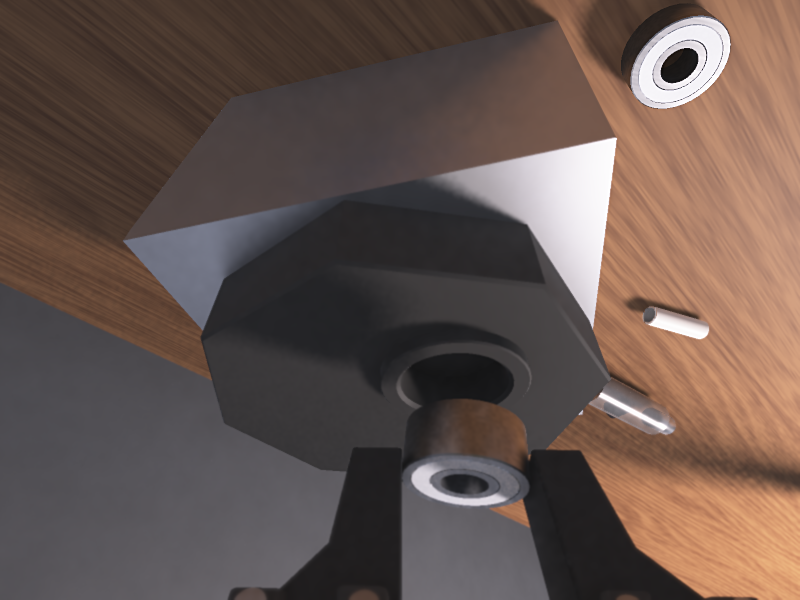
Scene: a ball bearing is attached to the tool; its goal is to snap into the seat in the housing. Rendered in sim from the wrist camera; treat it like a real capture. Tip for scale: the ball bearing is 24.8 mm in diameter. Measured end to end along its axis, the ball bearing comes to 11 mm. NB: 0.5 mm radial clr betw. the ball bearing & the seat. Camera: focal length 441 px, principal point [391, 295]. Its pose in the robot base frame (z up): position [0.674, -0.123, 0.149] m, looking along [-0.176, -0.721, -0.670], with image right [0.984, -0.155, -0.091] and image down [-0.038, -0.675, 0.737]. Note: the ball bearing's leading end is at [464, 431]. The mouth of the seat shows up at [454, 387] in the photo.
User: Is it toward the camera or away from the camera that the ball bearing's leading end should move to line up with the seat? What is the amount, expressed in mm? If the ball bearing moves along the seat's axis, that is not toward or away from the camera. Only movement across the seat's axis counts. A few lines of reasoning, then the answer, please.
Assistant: Leading end at [464, 431], seat at [454, 387]
Gap along the axis ≈ 12.7 mm
Pushed straight in, it lands at [459, 379]
Its miss has a component of 7.3 px toward the camera
Scale that way ≈ 2.31 px/mm
Offset = 7.3 / 2.31 = 3.2 mm
Final answer: away, 3.2 mm
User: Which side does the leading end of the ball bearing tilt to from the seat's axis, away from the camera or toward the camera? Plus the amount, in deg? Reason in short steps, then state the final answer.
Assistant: Leading end at [464, 431]
10 mm back along its center line: [464, 478]
If it were straight, that would be at [469, 479]
The difference has a component of 0.9 px toward the camera
At about 1.96 px/mm, that's 0.9 / 1.96 = 0.5 mm
Its back end leans asin(0.5 / 10) = 3° that way, so its leading end points away from the camera
Final answer: away, 3 degrees
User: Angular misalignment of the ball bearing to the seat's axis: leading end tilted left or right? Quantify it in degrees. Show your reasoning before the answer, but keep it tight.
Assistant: Leading end at [464, 431]
10 mm back along its center line: [464, 478]
If it were straight, that would be at [469, 479]
The difference has a component of 5.3 px left
At about 5.18 px/mm, that's 5.3 / 5.18 = 1.0 mm
Its back end leans asin(1.0 / 10) = 6° that way, so its leading end points right
Final answer: right, 6 degrees
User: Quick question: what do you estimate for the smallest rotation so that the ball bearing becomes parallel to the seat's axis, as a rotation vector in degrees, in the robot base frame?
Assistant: [3, 6, 0]
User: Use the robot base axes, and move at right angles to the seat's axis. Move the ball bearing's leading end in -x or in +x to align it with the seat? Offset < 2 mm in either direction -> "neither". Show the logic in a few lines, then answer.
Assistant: Move right ≈ -1.3 mm, along [1.00, 0.00, -0.07]
Move away from the camera ≈ 3.2 mm, along [0.00, -1.00, 0.01]
x: -1.3 × 1.0 + 3.2 × 0.0 = -1.3 mm
Final answer: neither
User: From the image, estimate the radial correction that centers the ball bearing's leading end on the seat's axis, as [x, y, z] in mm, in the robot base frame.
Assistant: [-1.3, -3.2, 0.1]
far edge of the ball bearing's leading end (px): [466, 458]
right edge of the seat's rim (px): [510, 383]
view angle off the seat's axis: 59 degrees
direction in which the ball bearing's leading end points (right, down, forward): [0.13, -0.70, 0.70]
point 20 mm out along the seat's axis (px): [462, 472]
